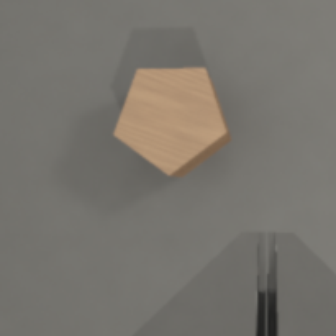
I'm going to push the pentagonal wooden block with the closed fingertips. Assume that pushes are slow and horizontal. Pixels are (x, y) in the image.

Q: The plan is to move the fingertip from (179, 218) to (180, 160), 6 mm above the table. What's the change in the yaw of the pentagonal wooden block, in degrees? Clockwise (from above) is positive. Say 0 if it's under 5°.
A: 0
